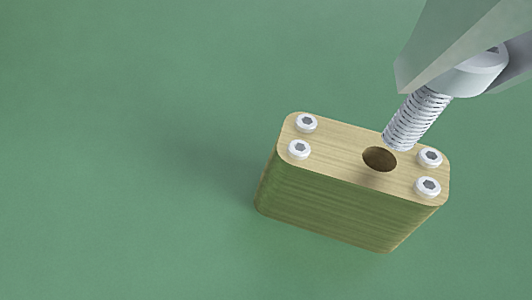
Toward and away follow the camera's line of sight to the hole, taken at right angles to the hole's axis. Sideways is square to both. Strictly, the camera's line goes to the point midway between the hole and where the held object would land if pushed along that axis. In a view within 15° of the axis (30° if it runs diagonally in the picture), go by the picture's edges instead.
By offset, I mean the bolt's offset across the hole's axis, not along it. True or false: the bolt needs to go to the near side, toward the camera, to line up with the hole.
True
